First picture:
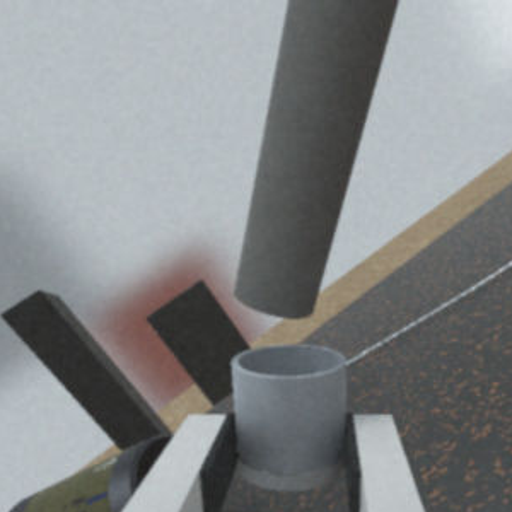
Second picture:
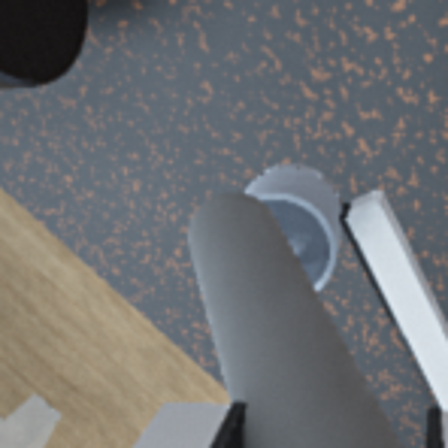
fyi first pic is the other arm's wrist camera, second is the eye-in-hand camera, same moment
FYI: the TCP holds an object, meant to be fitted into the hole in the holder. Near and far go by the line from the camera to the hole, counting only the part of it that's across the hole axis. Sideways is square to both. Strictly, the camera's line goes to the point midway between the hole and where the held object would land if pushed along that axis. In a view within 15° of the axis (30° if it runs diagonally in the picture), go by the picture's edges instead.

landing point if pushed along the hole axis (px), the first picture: [276, 348]

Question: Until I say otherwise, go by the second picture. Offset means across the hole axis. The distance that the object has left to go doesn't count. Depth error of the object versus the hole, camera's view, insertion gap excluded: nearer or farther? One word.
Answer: nearer

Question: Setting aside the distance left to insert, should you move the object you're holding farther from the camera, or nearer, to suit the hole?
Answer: Farther
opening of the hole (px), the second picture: [278, 249]
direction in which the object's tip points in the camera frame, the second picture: [-0.27, -0.46, 0.85]
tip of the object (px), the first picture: [274, 300]
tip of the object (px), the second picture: [234, 236]
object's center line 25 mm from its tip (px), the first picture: [295, 209]
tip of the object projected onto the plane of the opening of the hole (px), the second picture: [243, 220]
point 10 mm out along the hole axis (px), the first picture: [288, 323]
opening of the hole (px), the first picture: [289, 359]
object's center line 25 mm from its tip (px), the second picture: [248, 271]

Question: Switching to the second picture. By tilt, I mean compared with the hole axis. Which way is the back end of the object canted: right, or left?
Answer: It's canted right.

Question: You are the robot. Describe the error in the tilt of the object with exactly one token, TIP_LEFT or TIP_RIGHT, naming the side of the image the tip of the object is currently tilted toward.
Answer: TIP_LEFT

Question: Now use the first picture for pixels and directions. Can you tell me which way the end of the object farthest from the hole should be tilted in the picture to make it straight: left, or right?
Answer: Left

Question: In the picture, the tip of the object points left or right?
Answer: left
